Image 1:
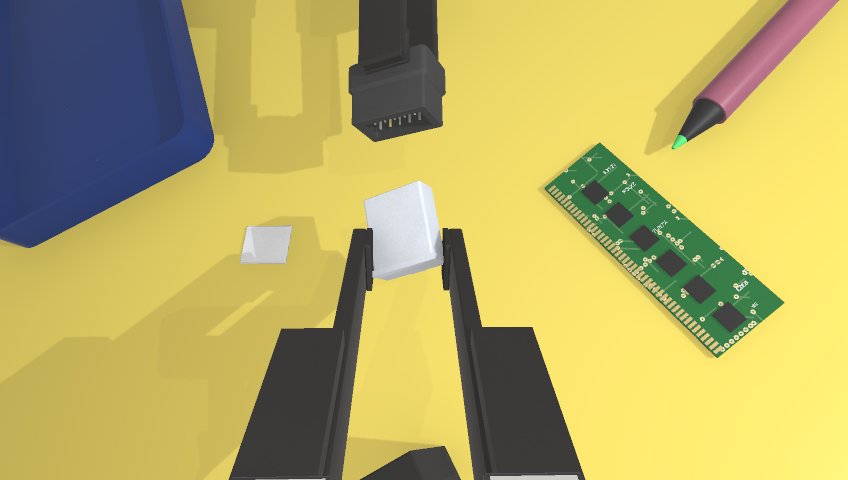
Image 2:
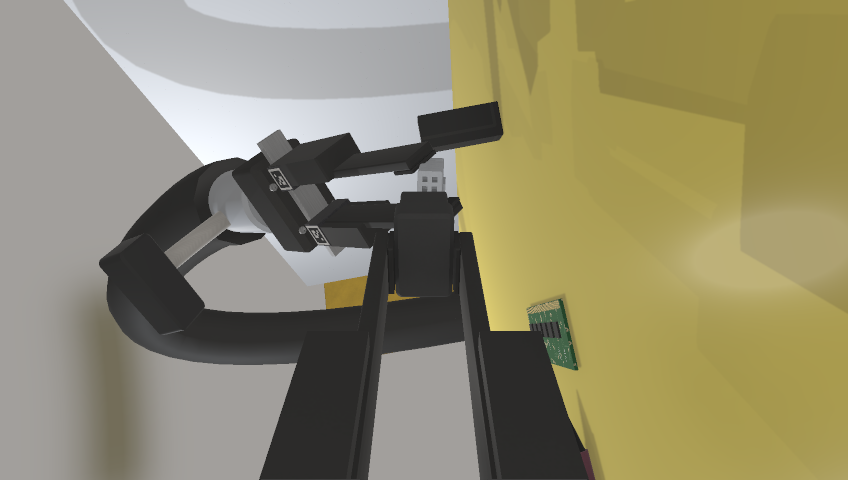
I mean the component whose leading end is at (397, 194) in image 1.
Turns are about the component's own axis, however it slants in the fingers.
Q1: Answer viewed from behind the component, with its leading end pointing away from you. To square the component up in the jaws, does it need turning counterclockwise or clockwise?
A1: clockwise
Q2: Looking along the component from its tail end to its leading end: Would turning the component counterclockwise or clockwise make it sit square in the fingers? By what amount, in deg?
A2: clockwise, 28°
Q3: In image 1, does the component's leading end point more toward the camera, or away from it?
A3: away
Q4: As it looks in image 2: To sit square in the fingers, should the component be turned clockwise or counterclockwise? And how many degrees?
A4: counterclockwise, 28°
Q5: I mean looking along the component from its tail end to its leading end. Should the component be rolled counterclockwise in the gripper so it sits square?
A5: no
